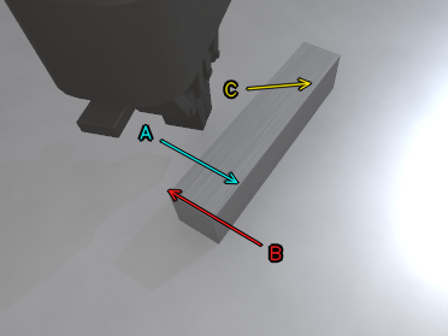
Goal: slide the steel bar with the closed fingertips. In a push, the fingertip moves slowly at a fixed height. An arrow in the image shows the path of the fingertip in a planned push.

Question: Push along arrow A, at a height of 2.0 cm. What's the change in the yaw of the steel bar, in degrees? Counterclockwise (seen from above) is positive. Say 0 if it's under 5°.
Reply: 24
